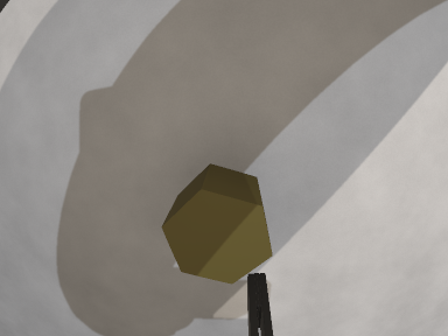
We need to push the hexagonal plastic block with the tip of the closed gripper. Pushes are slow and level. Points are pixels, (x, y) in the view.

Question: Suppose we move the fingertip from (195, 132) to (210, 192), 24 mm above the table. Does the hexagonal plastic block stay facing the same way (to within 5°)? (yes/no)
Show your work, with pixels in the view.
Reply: In the view, it goes mostly down.
The center of mass is at (220, 222). Projected to the push's height, it's at (219, 227).
The push's line passes through the center of mass.
Pushing down, through the center of mass, slides it with almost no turn.
Answer: yes
